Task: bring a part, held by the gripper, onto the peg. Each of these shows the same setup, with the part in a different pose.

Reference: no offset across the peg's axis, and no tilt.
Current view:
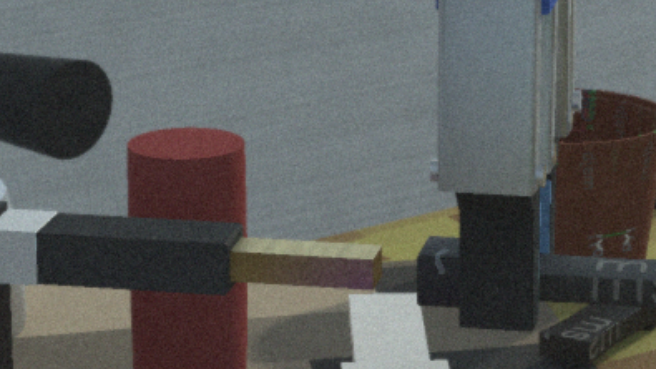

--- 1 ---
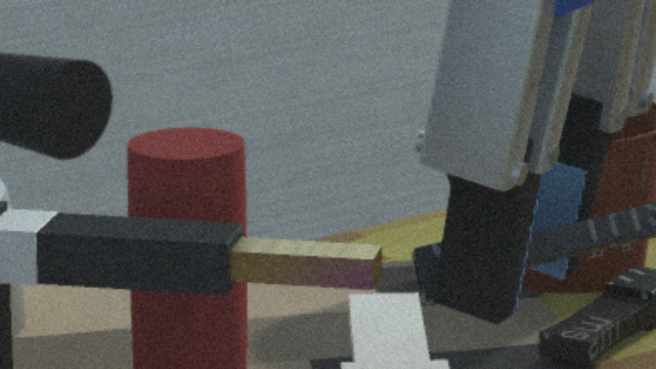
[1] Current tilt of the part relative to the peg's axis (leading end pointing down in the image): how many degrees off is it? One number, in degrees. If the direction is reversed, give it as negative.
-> 17

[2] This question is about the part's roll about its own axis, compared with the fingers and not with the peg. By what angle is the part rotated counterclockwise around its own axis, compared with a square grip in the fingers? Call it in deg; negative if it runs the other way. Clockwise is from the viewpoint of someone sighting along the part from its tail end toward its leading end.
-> -15
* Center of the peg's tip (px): (377, 267)
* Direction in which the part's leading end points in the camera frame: [-0.97, 0.22, -0.11]

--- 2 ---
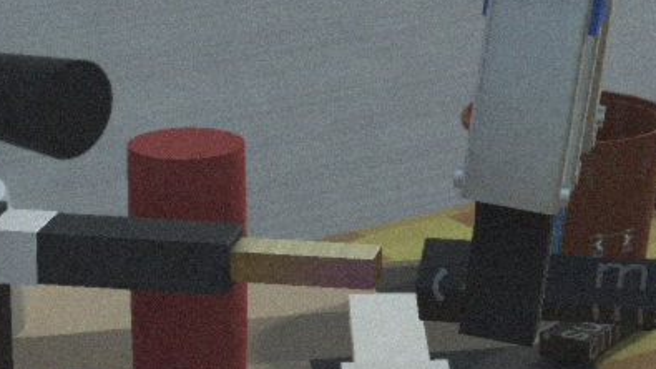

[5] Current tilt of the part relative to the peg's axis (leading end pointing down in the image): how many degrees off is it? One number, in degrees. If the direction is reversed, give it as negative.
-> 0

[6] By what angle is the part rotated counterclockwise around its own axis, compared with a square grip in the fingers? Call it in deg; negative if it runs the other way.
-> 30
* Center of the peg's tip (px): (377, 267)
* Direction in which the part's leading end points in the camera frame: [-0.99, -0.05, 0.14]

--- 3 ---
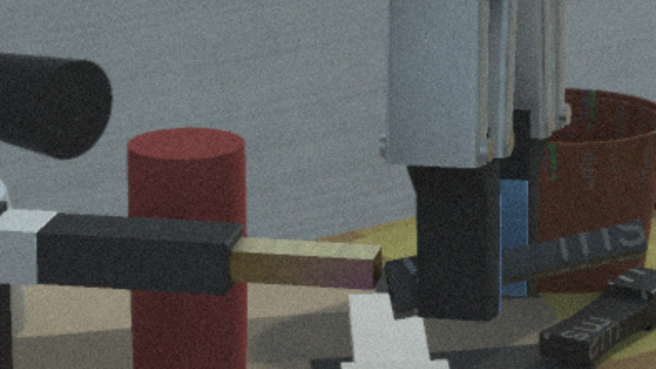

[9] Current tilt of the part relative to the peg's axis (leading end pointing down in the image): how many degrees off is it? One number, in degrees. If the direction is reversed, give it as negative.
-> 15

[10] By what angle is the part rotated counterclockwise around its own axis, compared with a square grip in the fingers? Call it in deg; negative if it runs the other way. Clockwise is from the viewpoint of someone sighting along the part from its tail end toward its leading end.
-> -14
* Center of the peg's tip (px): (377, 267)
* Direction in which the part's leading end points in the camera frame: [-0.97, 0.19, -0.12]

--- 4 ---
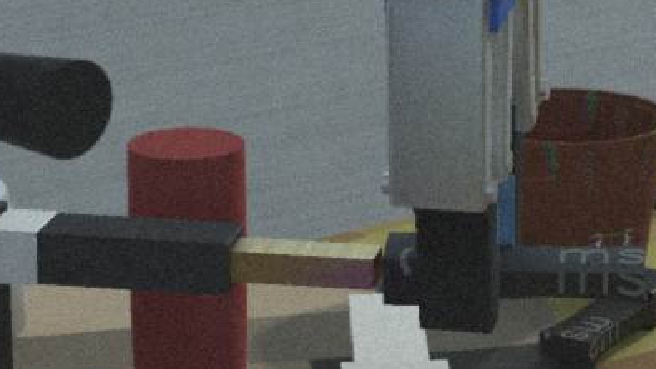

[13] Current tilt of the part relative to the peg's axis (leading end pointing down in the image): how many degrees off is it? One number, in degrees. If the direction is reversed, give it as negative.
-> 2

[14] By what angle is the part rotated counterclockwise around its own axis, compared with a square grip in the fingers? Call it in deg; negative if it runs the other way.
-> 0
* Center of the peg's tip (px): (377, 267)
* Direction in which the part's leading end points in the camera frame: [-1.00, -0.02, 0.05]

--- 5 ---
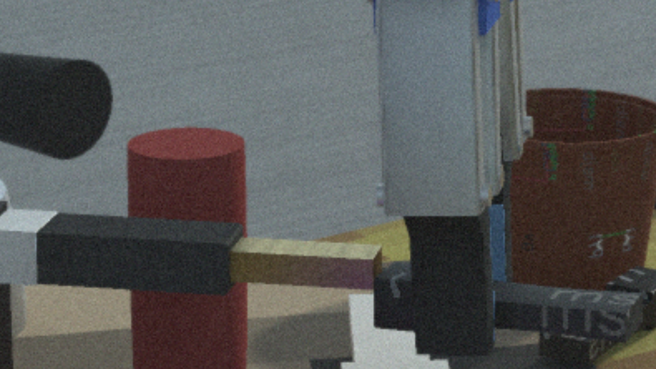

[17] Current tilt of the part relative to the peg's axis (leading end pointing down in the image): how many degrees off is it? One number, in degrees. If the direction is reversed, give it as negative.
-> -2

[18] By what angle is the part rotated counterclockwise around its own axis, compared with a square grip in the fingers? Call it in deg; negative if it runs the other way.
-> 0
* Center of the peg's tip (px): (377, 267)
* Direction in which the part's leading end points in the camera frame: [-0.96, -0.06, 0.28]

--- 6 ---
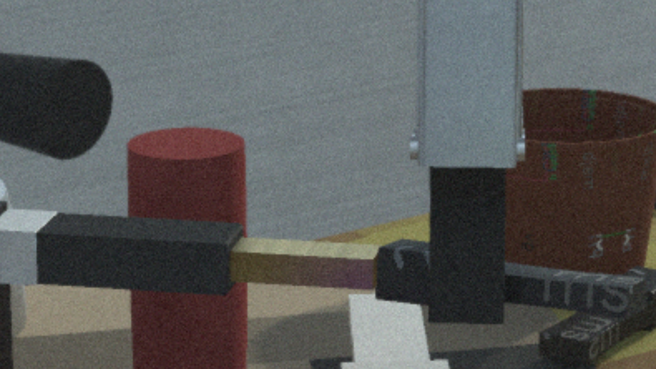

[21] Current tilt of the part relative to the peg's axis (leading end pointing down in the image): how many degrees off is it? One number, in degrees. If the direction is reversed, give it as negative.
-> -3

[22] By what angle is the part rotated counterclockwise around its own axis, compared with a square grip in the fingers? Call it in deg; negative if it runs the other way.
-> 0
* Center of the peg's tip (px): (377, 267)
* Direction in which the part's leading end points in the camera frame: [-0.95, -0.08, 0.31]

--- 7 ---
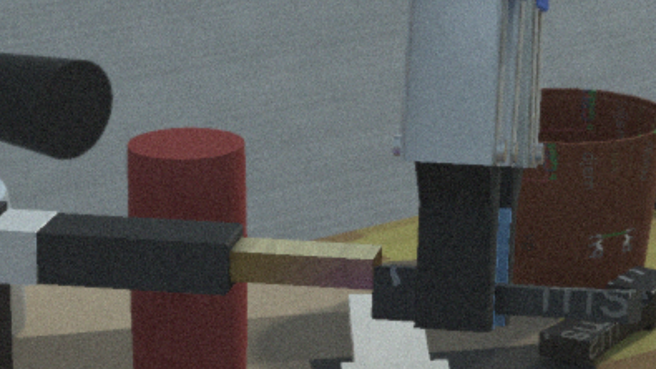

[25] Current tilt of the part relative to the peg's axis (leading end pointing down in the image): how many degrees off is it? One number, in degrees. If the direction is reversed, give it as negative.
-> 0

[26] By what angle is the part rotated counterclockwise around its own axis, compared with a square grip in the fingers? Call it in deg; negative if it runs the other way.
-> 0
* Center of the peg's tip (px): (377, 267)
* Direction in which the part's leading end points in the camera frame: [-0.97, -0.03, 0.25]
